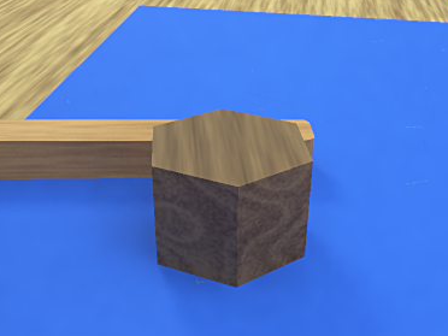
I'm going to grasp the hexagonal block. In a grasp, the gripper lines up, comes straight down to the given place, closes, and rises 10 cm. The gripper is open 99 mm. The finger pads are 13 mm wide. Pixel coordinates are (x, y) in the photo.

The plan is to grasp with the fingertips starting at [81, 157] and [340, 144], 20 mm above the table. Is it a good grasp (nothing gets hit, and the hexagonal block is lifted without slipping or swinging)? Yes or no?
No
